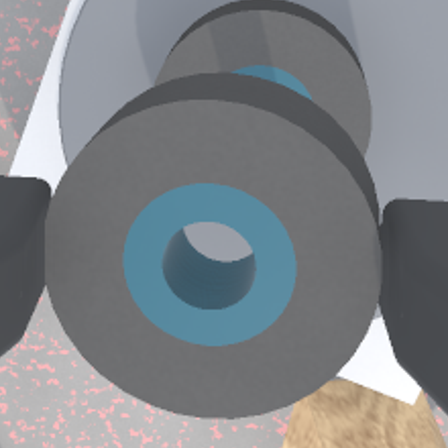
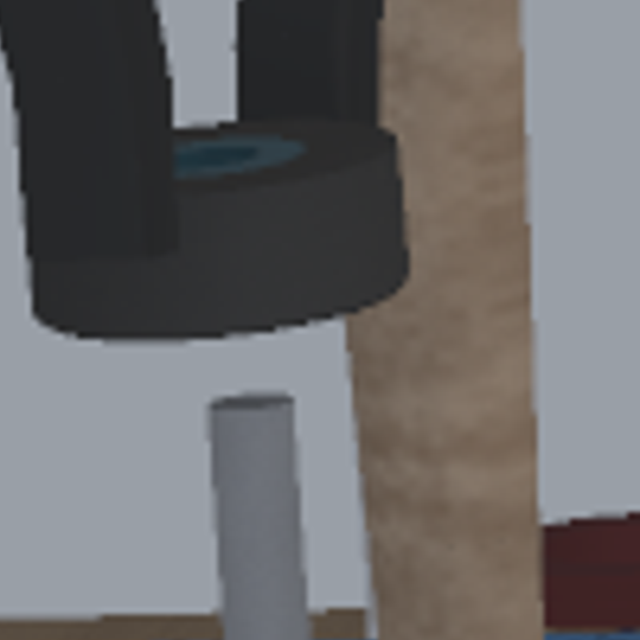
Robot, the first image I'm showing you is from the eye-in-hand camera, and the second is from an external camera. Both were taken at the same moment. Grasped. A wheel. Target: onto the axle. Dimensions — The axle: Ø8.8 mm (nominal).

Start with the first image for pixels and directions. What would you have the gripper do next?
Swing the wheel's tail end 3° right, pivoting on its leading end. Shift the wheel 3 mm right and 1 mm away from the camera. Then push it straight on.
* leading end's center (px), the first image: (224, 221)
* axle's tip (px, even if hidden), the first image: (249, 201)
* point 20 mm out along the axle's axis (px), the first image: (242, 257)
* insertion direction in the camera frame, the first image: [0.07, -0.29, 0.96]
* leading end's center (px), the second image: (222, 298)
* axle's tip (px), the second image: (250, 401)
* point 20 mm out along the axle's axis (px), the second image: (236, 206)
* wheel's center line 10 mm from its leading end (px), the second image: (213, 201)
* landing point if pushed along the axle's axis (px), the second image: (230, 407)
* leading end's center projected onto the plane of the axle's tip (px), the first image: (229, 193)
